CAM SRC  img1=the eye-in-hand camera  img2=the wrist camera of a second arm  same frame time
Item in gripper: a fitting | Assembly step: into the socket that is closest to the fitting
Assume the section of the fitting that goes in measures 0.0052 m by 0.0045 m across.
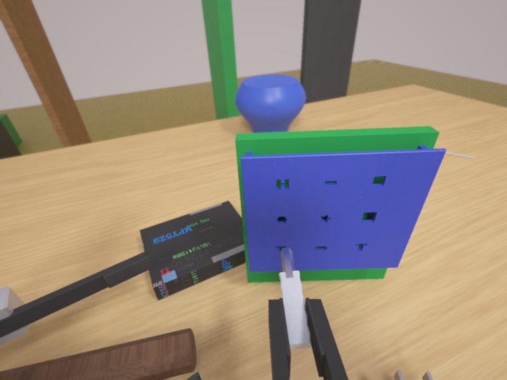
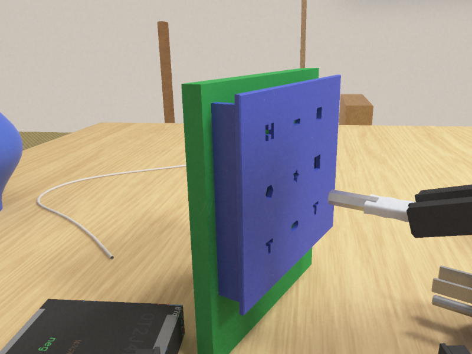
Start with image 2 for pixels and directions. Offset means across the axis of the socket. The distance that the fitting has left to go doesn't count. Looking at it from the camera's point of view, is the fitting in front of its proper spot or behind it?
front
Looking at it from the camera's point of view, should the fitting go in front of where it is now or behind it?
behind
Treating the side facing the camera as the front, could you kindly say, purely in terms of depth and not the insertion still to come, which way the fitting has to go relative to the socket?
Toward the back
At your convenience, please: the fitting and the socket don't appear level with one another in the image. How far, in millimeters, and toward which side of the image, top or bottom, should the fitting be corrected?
Toward the bottom, 2.4 mm
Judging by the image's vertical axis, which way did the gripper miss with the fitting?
Up
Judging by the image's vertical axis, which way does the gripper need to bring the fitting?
Down
